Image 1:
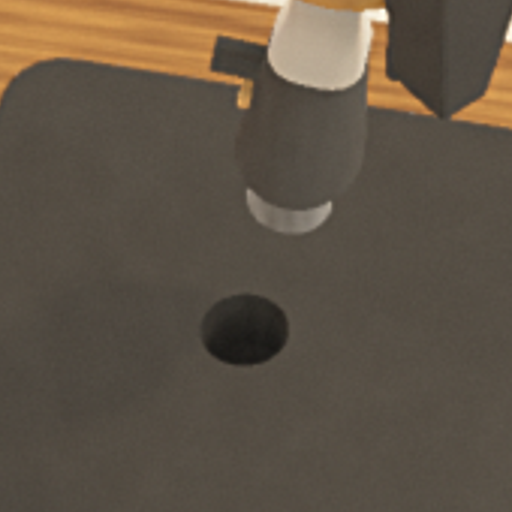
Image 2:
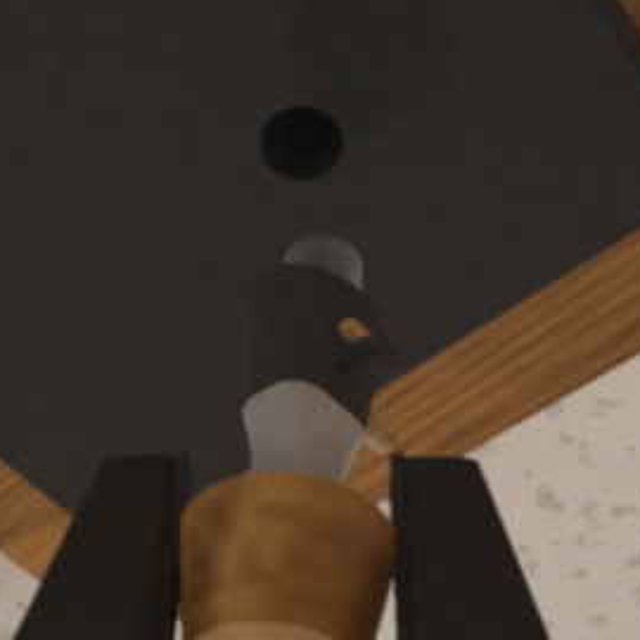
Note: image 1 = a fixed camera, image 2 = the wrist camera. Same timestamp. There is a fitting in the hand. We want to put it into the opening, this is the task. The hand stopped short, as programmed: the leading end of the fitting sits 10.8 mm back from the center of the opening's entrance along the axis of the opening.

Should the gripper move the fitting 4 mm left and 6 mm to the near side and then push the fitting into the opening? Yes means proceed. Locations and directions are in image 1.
No. Swing the fitting's back end 8° left, pivoting on its tip. Then make that move, and slide it straight in.
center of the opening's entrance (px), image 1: (244, 329)
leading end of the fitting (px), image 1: (288, 202)
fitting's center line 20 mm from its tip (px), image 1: (319, 47)
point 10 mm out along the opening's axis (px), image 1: (241, 261)
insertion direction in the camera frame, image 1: [0.03, 0.61, 0.79]
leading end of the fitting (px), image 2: (323, 264)
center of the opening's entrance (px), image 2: (301, 144)
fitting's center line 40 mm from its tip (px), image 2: (279, 620)
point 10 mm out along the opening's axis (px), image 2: (299, 196)
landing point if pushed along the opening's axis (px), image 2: (323, 205)
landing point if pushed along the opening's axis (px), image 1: (290, 277)
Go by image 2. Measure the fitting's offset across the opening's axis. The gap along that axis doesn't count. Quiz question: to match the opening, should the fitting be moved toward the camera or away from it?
Toward it
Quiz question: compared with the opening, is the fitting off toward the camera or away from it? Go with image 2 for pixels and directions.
Away from it
